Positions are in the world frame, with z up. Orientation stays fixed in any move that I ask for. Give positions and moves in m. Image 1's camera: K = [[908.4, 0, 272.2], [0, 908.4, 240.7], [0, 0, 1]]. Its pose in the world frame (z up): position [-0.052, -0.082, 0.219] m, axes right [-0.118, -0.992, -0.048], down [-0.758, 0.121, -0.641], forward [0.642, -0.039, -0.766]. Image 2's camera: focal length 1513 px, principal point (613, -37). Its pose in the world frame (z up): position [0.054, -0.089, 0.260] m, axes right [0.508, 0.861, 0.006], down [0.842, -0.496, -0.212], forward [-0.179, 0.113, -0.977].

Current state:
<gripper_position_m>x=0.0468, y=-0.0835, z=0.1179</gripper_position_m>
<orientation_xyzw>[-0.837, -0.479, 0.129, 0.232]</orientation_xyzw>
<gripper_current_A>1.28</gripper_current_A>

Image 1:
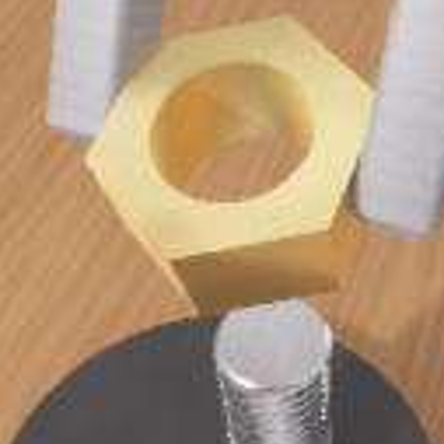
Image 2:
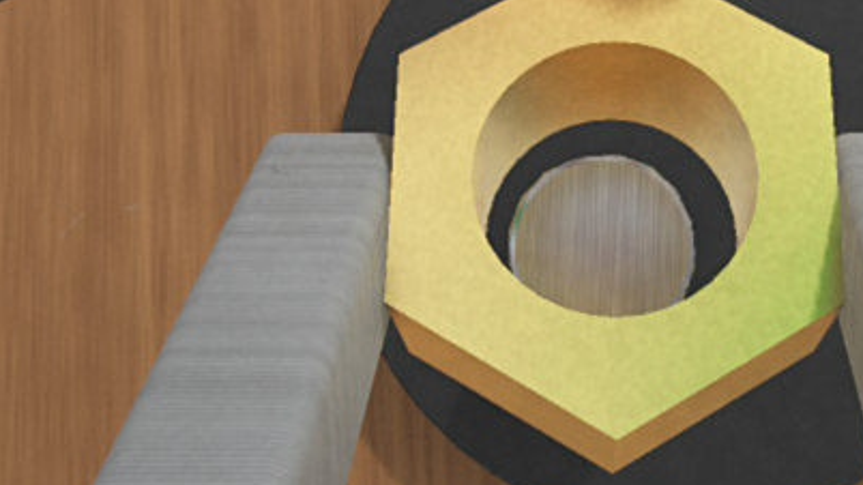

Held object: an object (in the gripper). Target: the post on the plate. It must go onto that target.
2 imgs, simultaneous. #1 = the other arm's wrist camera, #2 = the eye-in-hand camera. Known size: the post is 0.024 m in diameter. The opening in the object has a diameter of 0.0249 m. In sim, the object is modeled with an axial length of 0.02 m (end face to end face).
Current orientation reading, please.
[-0.837, -0.479, 0.129, 0.232]
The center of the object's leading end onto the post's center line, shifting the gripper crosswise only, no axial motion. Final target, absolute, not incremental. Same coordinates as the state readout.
x=0.0462, y=-0.0843, z=0.1179
